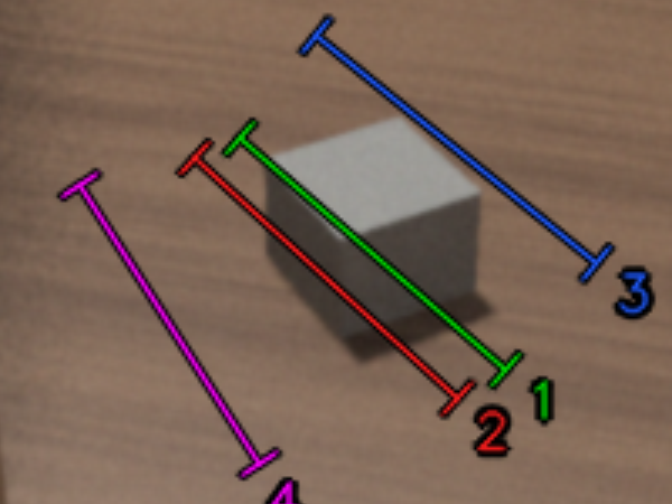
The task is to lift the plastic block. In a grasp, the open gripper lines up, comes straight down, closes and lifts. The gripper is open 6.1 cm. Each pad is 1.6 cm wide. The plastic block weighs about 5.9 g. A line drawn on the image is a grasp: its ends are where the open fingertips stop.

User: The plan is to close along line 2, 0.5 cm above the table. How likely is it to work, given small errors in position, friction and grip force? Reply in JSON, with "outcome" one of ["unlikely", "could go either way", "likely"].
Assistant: {"outcome": "likely"}
